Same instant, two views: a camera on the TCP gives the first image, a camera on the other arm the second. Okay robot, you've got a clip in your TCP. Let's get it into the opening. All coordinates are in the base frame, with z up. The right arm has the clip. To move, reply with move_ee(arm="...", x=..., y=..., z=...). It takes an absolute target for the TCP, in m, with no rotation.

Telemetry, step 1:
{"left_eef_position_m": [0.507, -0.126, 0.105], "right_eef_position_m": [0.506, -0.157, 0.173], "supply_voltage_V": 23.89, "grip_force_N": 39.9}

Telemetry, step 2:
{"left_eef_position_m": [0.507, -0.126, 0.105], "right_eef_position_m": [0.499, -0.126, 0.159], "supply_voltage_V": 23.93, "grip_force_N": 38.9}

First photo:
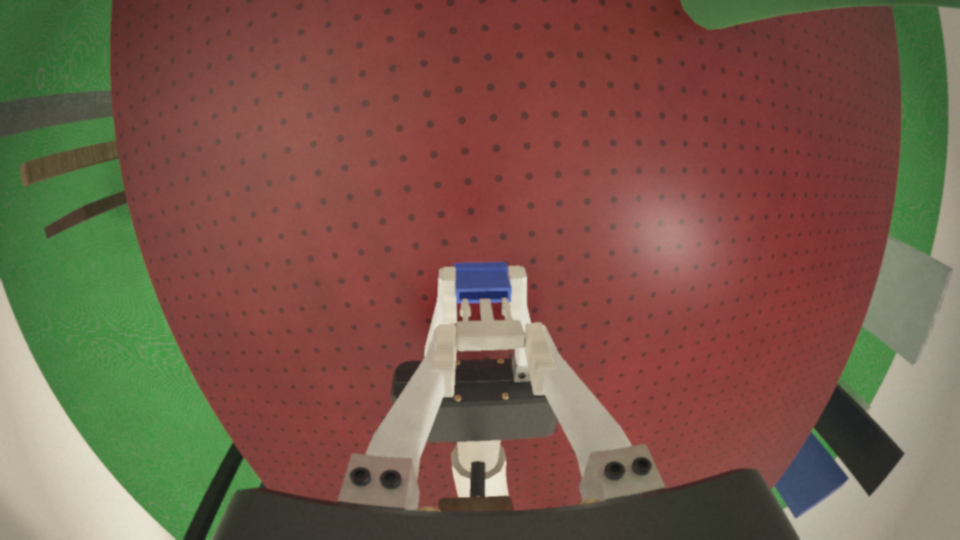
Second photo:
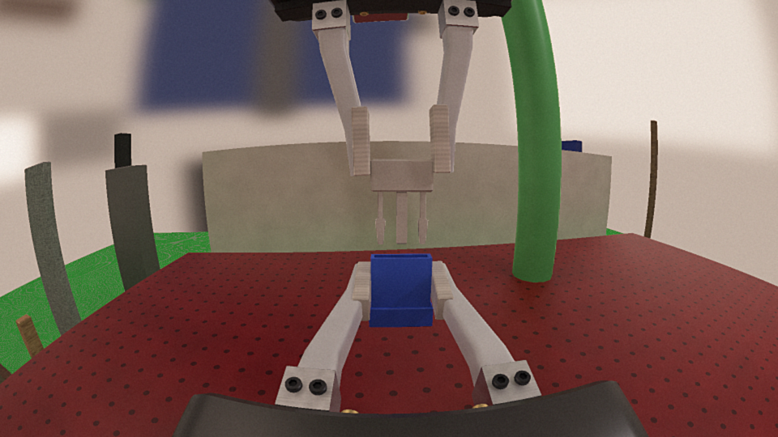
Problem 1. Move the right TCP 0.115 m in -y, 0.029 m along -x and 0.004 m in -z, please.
move_ee(arm="right", x=0.470, y=-0.241, z=0.155)
